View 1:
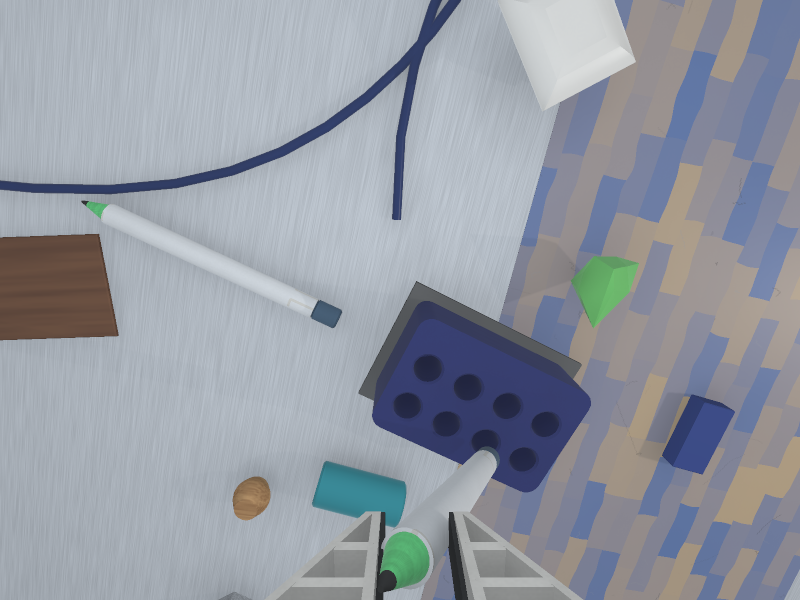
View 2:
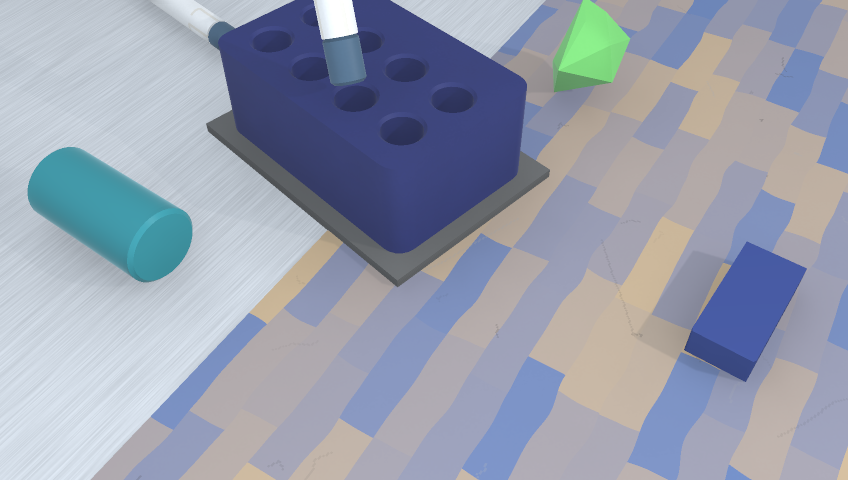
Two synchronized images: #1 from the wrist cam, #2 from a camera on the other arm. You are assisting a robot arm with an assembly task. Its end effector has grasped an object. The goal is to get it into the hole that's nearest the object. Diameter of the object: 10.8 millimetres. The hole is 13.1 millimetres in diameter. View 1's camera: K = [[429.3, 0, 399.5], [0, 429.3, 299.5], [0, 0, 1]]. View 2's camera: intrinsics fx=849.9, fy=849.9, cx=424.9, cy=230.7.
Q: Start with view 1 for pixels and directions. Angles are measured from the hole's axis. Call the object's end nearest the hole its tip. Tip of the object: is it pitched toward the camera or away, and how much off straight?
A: Away, 29°
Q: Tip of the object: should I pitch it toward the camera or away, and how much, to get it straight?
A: Toward, 29°
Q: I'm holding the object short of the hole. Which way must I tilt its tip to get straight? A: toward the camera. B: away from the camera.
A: A
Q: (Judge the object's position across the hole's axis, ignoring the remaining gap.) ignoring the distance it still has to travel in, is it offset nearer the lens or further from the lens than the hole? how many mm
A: further from the lens, 3.1 mm
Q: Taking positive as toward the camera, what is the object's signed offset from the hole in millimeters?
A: -3.1 mm
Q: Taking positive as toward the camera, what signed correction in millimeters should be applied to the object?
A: +3.1 mm
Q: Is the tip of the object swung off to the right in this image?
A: Yes.
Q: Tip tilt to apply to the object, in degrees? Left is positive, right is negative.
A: +10°
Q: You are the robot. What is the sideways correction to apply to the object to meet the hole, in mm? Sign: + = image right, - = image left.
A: +1.1 mm
